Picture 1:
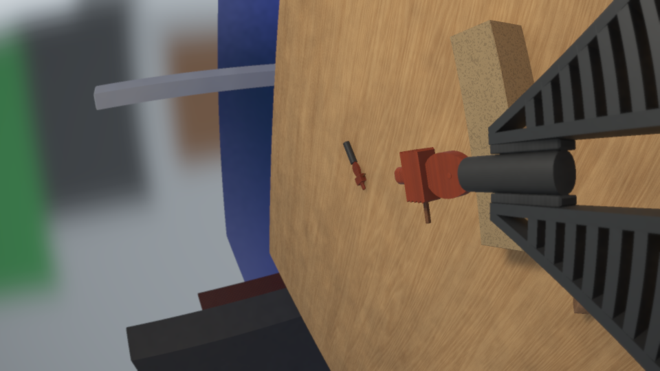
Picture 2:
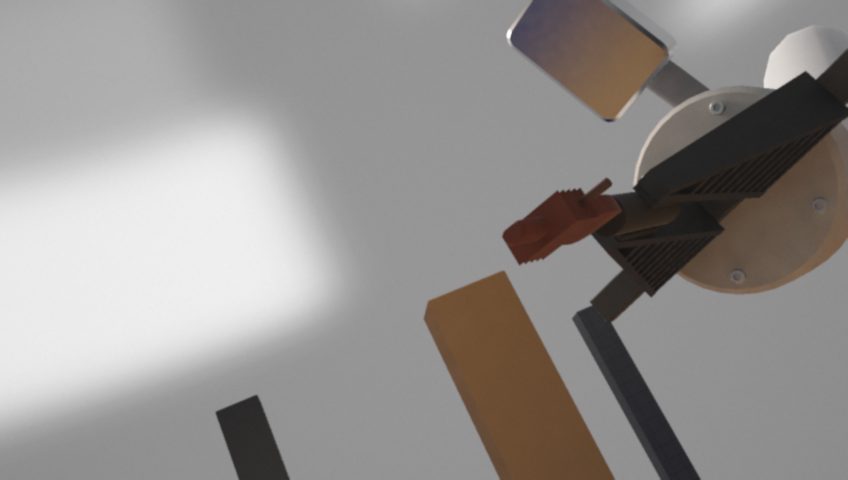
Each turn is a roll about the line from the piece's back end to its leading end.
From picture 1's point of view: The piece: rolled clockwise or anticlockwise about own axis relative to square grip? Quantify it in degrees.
Anticlockwise, 9 degrees
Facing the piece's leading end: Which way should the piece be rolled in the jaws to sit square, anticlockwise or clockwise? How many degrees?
Anticlockwise, 9 degrees
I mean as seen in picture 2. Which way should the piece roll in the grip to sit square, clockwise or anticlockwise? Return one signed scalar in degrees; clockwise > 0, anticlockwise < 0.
-9
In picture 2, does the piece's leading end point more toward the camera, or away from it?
Toward
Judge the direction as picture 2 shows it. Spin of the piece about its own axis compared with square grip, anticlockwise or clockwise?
Clockwise
